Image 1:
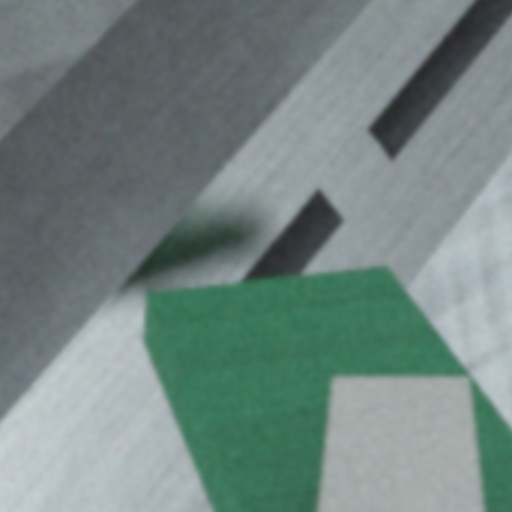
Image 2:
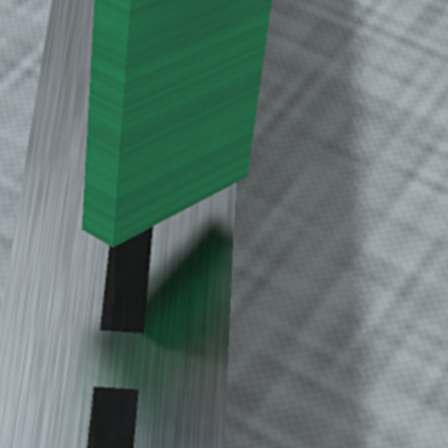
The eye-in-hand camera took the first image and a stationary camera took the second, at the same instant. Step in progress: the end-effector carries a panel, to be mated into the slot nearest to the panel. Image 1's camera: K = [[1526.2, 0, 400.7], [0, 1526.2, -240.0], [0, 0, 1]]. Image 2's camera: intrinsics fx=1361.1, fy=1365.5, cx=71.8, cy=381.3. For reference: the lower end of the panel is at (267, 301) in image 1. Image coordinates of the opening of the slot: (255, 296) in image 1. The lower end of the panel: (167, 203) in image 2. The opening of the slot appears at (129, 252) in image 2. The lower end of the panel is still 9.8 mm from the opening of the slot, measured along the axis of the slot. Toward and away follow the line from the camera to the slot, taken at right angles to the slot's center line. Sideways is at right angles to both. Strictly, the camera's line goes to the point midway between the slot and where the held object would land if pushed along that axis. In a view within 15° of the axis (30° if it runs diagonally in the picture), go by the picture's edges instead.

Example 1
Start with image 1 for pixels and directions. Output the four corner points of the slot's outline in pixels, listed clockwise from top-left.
(318, 186), (345, 219), (188, 412), (157, 379)

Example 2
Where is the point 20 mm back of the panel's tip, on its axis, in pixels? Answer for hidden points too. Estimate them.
(324, 398)

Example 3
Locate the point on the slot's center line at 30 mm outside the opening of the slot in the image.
(405, 376)

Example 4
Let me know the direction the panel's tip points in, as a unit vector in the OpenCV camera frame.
[-0.37, -0.17, 0.91]

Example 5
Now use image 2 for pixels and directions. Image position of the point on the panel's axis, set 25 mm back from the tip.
(183, 38)

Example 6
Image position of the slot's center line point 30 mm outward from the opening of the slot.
(133, 104)

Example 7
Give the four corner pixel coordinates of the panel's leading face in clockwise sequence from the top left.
(81, 230), (216, 162), (247, 178), (112, 248)

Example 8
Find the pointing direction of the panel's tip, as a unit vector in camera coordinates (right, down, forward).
[-0.04, 0.78, 0.63]

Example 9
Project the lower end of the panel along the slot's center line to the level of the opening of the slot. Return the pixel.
(164, 247)

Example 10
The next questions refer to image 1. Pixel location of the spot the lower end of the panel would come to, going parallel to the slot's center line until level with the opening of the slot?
(224, 278)

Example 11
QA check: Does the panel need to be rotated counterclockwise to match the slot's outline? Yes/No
Yes

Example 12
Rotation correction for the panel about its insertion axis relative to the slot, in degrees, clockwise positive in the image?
-40

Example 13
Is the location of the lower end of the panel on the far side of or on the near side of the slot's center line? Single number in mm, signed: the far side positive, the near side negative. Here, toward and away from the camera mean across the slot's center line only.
-5

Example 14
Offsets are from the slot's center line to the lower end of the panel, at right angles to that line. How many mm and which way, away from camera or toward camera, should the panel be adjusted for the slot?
5 mm away from the camera.

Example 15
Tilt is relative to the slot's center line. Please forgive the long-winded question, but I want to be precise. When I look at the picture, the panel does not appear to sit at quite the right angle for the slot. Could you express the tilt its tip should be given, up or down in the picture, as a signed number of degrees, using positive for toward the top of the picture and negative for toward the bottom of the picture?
-16°

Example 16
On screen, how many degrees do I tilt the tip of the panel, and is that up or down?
16°, down

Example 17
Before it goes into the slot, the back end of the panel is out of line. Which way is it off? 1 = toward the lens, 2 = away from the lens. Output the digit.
1

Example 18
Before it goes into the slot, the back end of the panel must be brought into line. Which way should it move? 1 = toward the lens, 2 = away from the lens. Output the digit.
2
